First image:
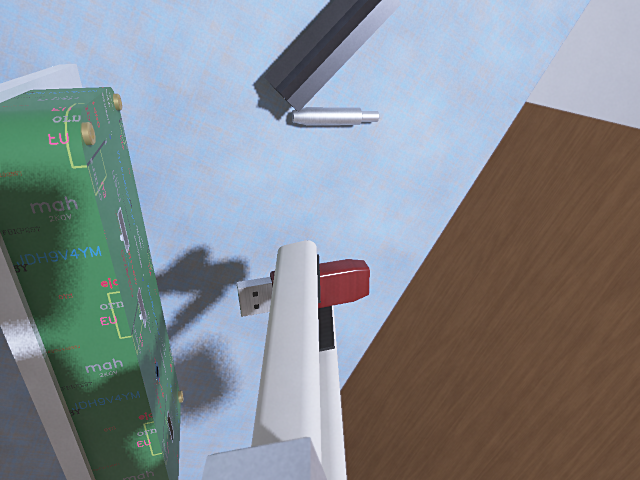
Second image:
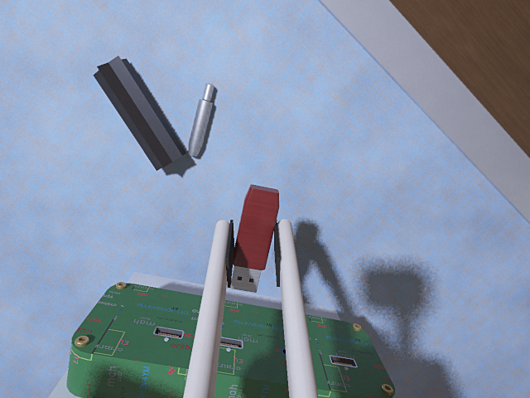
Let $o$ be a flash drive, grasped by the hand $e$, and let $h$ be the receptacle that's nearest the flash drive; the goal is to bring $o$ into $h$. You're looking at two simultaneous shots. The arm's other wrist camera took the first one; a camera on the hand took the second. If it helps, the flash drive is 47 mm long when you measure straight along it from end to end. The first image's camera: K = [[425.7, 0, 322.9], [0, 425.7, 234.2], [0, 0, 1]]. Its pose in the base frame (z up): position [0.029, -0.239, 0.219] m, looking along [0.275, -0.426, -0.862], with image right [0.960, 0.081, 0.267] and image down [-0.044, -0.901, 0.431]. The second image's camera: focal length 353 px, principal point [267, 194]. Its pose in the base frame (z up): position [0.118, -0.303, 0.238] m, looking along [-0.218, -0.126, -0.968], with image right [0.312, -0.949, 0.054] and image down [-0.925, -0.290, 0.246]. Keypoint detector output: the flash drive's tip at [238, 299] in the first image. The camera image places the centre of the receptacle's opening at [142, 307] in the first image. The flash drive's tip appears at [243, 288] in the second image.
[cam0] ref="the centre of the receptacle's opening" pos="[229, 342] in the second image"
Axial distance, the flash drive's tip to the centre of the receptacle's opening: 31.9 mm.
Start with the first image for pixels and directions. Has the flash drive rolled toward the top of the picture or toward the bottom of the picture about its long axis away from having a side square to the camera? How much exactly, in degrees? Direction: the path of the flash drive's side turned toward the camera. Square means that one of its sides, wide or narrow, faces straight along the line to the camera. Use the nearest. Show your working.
Across its leading end, its midline runs from [236, 285] to [240, 313]
Square to the camera, that would run from [236, 282] to [241, 317]
So it's rolled about 35° toward the bottom of the picture
Final answer: Down, 35°

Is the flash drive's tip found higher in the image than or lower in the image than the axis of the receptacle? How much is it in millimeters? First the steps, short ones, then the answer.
Leading end at [238, 299], receptacle at [142, 307]
Gap along the axis ≈ 31.9 mm
Pushed straight in, it lands at [140, 315]
Its miss has a component of 7.4 px toward the bottom of the picture
Scale that way ≈ 3.02 px/mm
Offset = 7.4 / 3.02 = 2.5 mm
Final answer: Lower, 2.5 mm

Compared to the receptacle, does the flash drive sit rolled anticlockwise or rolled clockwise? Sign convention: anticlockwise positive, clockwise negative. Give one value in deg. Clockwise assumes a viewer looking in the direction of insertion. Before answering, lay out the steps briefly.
Across its leading end, its midline runs from [236, 285] to [240, 313]
Matched to the receptacle, that would run from [236, 285] to [240, 313]
So it's rolled about 0°
Final answer: 0

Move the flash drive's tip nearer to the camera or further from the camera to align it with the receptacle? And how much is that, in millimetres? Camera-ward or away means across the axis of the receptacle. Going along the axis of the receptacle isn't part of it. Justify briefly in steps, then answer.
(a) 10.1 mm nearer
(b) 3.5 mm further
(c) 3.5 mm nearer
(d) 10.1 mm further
The first image: leading end at [238, 299], receptacle at [142, 307]
The second image: leading end at [243, 288], receptacle at [229, 342]
Let g be the gap along the axis, d the offset away from the first image's camera, and s the offset downward in the first image
s ≈ 2.5 mm
In the first image it looks 30.8 mm out along the axis: 0.98 g + 0.18 d = 30.8
In the second image it looks 0.5 mm across the axis (right is positive): 0.48 d + 0.88 s = 0.5
Solving: g = 32.1 mm, d = -3.5 mm
Final answer: b
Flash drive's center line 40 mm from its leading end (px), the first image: [348, 280]
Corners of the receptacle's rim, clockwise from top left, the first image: [139, 288], [146, 317], [144, 326], [137, 296]
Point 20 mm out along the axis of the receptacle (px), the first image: [203, 298]
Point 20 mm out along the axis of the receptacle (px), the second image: [237, 306]
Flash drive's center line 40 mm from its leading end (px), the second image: [261, 204]
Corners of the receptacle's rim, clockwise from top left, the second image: [216, 337], [241, 341], [241, 348], [215, 343]
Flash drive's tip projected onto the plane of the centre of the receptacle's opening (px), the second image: [228, 348]

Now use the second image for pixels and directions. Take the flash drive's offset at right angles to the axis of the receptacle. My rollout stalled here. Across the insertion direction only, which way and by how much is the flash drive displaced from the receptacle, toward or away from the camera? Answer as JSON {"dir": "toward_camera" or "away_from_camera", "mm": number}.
{"dir": "toward_camera", "mm": 4.2}

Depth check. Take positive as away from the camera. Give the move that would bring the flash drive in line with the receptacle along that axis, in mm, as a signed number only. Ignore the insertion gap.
+4.2
